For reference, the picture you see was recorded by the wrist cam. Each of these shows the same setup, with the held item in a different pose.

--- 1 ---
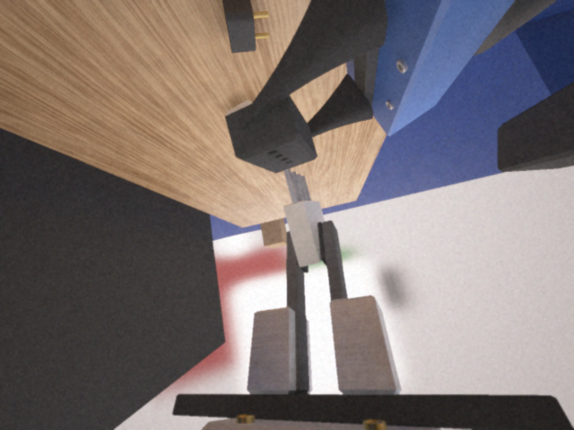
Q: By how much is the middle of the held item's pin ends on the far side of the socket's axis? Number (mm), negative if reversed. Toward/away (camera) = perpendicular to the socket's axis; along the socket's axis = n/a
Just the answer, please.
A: -1.3

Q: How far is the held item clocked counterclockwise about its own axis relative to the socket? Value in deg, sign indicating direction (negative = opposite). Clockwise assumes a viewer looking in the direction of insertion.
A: 2

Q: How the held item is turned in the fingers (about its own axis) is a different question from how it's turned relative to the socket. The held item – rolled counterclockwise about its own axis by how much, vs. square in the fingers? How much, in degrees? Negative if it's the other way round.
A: 0

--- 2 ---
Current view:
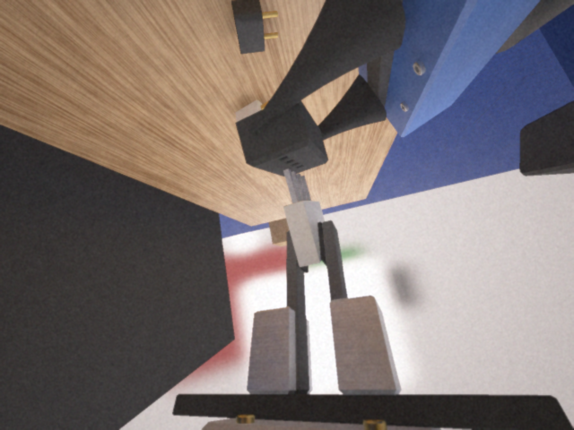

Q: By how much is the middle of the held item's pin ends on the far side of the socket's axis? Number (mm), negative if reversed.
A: 0.0

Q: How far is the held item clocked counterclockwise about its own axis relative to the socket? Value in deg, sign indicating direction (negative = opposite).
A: 0

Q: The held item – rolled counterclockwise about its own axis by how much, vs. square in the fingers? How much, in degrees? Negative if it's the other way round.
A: 0

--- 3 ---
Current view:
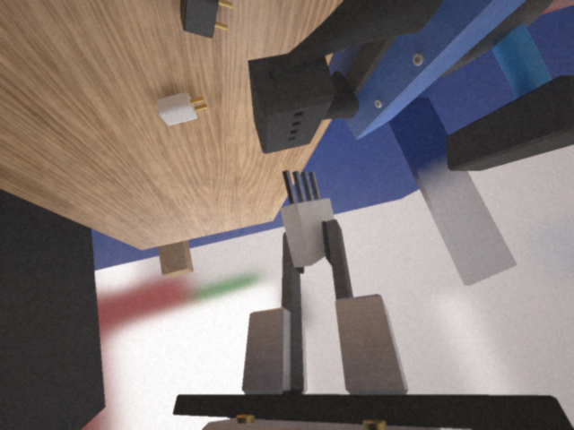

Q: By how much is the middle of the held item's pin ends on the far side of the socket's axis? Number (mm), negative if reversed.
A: 6.7

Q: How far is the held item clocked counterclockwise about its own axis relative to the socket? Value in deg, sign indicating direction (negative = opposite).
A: 41

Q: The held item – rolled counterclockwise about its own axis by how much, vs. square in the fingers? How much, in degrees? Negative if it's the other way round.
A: 15

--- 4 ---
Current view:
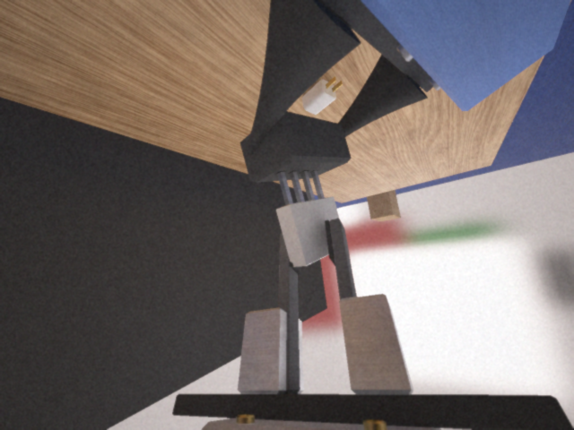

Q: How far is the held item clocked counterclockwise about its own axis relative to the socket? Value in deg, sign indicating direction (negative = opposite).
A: 0

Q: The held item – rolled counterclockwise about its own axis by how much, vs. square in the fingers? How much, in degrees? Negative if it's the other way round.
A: 26
